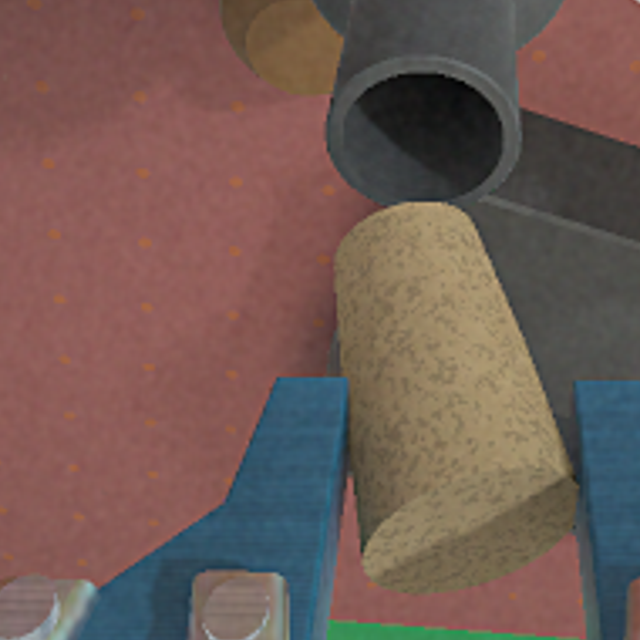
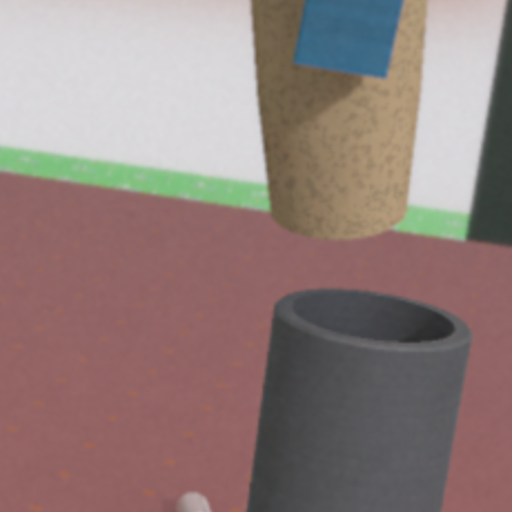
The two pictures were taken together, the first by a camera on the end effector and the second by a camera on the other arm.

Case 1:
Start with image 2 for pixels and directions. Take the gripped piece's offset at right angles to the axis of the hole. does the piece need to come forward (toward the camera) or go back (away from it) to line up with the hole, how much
forward, 1.2 mm
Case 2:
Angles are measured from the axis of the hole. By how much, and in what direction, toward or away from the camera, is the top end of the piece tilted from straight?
15° toward the camera
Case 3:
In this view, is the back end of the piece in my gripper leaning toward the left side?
Yes
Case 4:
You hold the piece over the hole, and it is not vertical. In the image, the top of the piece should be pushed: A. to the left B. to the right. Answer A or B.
B
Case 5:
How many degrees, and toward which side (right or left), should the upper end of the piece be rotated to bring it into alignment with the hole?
7° to the right
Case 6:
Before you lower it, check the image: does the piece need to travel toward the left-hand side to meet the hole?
No
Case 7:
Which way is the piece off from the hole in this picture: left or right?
left
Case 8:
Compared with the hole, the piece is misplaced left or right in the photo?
Left
